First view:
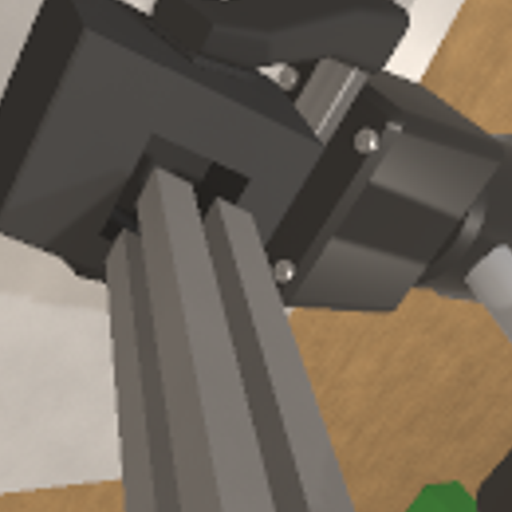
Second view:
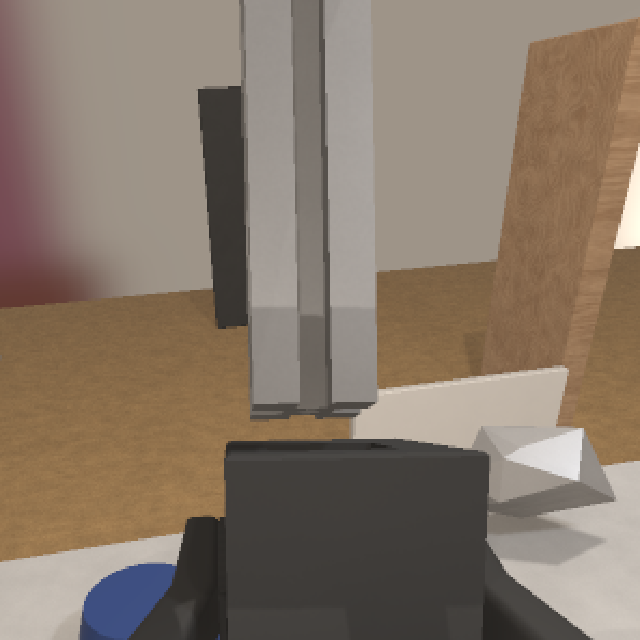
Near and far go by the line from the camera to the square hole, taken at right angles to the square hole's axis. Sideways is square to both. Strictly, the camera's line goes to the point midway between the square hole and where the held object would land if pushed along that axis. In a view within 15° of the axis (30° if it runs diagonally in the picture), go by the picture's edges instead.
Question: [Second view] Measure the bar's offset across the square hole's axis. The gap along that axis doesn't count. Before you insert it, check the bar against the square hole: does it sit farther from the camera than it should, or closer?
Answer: Closer
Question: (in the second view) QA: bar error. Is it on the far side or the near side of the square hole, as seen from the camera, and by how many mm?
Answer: Near side, 1.4 mm
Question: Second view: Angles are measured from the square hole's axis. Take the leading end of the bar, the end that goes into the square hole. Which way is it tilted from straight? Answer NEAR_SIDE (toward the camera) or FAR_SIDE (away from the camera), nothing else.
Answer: NEAR_SIDE
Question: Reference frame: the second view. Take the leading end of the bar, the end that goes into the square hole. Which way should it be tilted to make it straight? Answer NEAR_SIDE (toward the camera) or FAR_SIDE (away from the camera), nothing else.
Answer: FAR_SIDE
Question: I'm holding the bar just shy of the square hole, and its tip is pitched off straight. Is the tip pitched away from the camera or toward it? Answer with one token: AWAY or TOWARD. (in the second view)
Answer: TOWARD
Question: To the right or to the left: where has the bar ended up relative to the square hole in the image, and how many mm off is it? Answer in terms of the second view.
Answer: To the left, 3.0 mm
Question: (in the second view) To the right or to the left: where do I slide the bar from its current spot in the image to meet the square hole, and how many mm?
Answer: To the right, 3.0 mm
